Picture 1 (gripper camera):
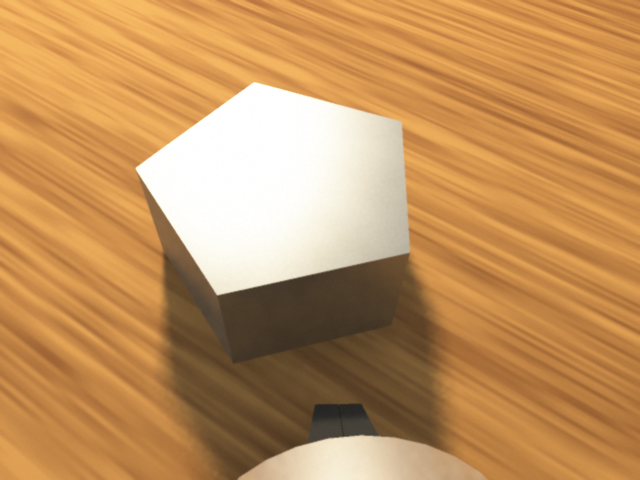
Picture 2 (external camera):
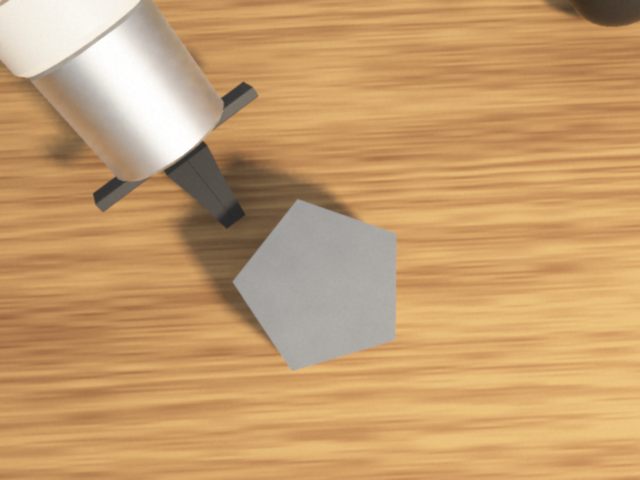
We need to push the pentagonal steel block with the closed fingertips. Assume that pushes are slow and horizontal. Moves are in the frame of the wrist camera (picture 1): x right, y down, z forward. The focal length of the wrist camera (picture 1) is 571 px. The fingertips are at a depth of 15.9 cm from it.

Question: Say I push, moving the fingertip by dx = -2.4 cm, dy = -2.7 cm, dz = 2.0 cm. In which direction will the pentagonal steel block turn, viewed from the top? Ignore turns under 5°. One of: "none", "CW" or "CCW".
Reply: CW

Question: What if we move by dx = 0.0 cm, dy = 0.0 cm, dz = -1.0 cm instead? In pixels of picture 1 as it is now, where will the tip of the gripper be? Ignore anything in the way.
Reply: (339, 434)
